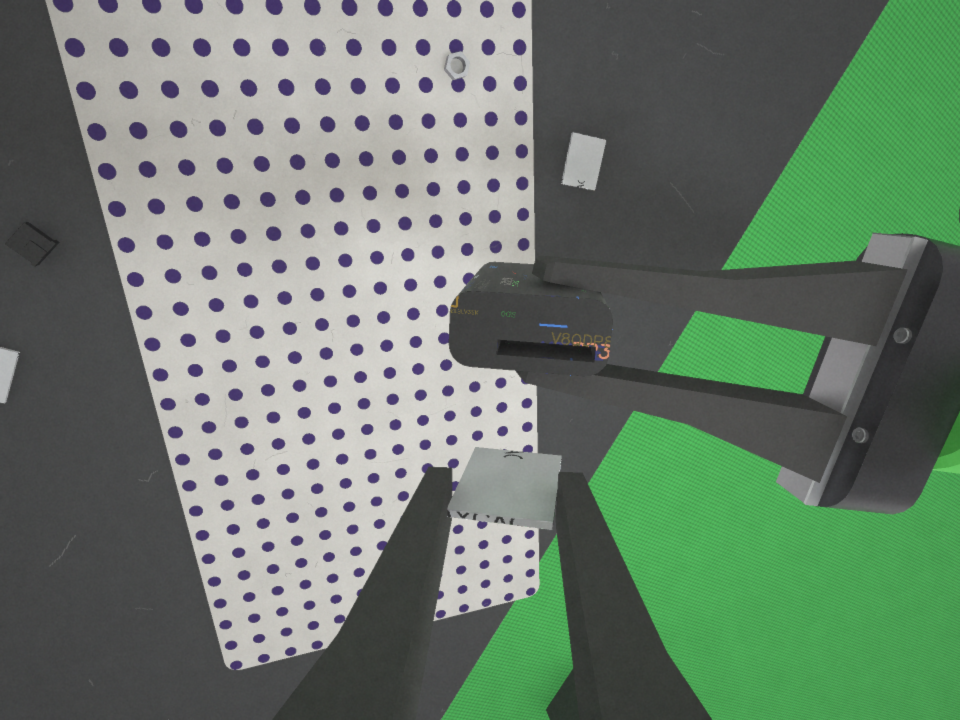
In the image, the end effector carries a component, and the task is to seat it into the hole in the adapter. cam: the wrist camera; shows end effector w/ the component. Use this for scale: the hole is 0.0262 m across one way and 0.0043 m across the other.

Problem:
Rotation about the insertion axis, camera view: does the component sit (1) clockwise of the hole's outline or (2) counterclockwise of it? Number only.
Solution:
2

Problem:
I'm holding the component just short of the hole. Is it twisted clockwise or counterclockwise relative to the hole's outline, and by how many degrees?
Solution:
Counterclockwise, 2.0 degrees.

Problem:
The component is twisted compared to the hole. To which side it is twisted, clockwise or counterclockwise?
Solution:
Counterclockwise

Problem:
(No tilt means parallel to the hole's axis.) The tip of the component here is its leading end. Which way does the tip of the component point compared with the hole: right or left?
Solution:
Right

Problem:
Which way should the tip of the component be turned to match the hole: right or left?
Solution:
Left

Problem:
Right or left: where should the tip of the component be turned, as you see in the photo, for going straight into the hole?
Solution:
left

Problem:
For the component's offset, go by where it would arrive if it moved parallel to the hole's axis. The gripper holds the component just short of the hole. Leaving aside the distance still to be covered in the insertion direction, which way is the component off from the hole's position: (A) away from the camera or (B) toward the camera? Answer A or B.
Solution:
A

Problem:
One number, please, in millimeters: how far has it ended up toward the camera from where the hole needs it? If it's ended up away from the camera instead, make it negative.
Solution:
-29.3 mm

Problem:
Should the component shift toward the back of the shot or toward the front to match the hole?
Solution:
Toward the front

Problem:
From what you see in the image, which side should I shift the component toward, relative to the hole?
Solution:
The right
